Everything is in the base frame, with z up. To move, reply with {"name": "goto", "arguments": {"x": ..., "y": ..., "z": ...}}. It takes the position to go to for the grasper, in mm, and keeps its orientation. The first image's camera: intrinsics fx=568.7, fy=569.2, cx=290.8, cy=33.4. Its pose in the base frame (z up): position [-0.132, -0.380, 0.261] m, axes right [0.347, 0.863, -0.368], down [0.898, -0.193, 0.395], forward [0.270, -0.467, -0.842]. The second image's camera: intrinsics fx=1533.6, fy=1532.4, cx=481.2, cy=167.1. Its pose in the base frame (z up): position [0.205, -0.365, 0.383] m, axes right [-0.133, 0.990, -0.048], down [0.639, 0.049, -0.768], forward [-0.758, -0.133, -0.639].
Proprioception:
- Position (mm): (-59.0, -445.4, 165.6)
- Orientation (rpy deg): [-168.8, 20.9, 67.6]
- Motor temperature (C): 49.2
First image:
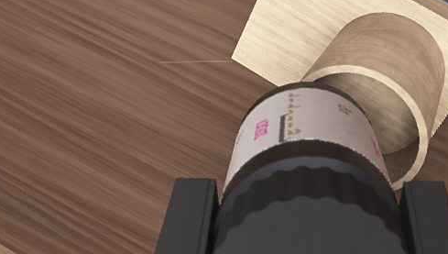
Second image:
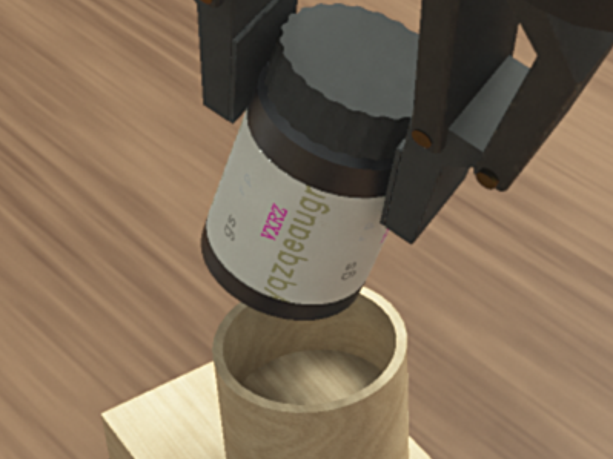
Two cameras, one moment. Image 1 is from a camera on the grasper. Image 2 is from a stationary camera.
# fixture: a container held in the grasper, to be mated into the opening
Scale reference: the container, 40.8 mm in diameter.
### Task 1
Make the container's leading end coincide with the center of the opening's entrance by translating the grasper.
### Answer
{"name": "goto", "arguments": {"x": -50.6, "y": -438.6, "z": 147.4}}
